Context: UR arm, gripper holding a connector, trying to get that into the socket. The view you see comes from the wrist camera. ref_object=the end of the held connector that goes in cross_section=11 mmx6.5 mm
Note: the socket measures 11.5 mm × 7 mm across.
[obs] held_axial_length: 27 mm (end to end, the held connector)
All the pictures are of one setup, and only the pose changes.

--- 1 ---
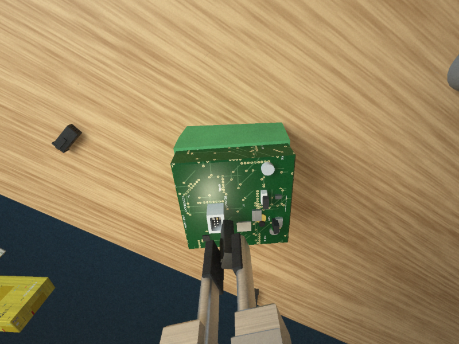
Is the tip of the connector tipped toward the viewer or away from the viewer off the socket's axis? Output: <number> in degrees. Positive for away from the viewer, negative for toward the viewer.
0
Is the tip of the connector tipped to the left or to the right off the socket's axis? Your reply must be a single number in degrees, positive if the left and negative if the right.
1

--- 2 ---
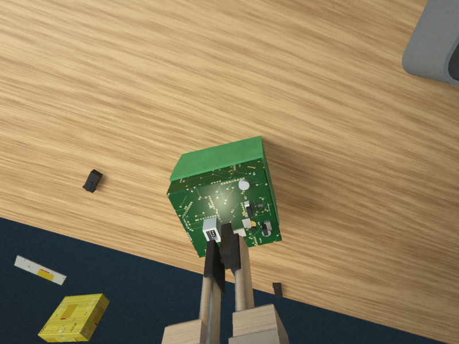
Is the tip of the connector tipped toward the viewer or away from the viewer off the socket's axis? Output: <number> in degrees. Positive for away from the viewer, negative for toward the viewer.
11
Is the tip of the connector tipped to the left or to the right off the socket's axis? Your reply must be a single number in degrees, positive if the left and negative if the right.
0

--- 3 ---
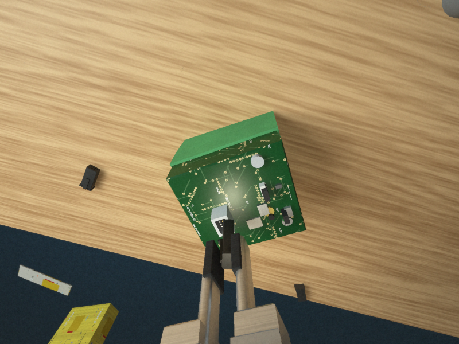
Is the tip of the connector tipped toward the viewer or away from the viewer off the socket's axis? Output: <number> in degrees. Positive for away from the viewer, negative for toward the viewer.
-3
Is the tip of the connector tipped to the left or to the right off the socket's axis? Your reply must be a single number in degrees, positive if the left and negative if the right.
1

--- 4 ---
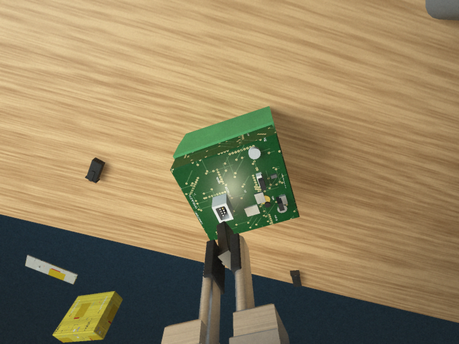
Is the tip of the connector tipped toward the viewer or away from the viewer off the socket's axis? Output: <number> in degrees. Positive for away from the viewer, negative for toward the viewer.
6
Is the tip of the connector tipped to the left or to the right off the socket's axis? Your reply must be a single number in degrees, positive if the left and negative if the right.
6

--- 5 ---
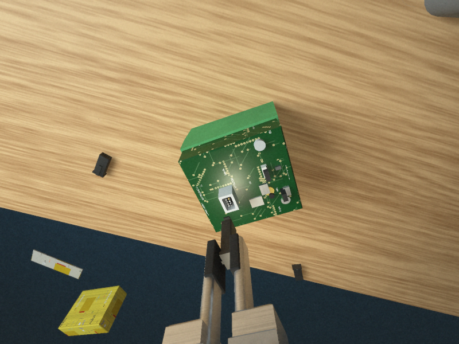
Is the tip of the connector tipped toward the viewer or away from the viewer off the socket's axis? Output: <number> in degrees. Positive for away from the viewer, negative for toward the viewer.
0
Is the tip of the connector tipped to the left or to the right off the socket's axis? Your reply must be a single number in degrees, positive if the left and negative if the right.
0
